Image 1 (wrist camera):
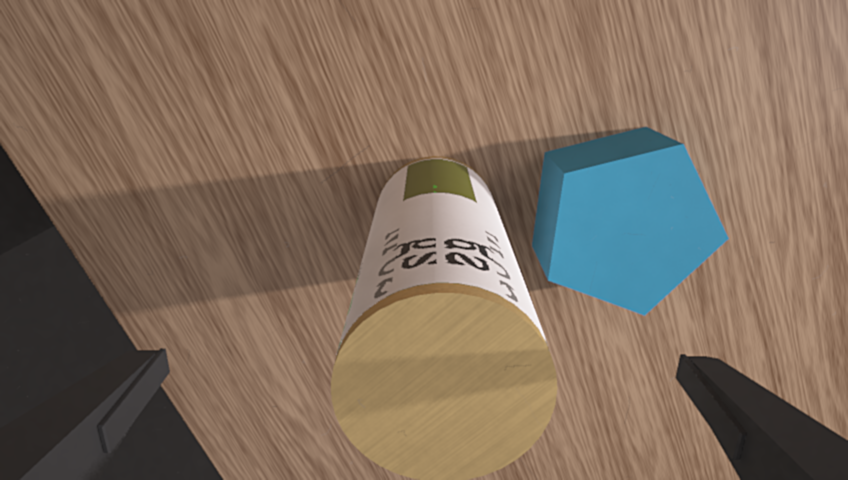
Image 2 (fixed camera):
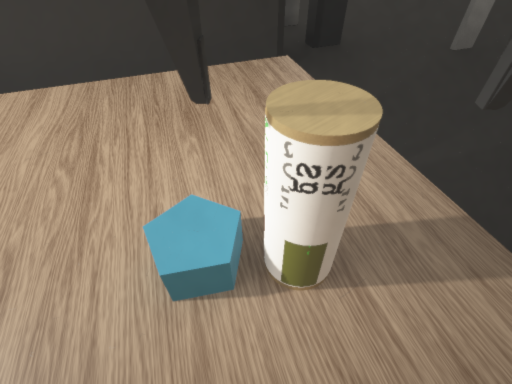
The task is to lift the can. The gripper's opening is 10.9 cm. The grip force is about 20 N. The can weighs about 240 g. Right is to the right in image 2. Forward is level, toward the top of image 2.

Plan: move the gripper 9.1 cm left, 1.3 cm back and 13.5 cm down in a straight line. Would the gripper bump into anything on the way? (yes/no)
yes
